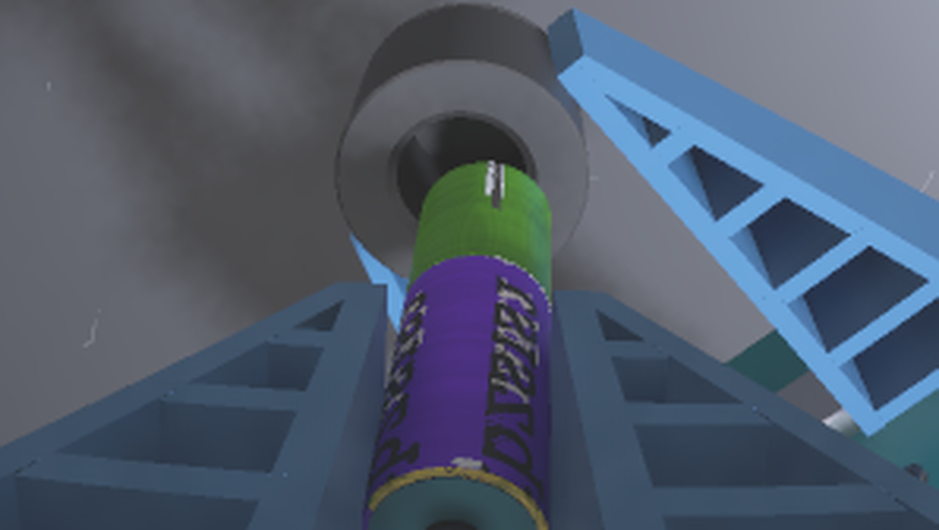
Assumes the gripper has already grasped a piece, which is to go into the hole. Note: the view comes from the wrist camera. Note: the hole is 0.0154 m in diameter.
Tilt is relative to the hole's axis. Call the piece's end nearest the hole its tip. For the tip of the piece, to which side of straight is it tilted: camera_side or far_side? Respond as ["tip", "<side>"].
["tip", "camera_side"]

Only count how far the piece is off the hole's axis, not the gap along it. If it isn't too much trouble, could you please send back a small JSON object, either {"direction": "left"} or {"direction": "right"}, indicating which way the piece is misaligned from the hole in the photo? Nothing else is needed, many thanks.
{"direction": "right"}

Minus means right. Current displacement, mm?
-3.2 mm
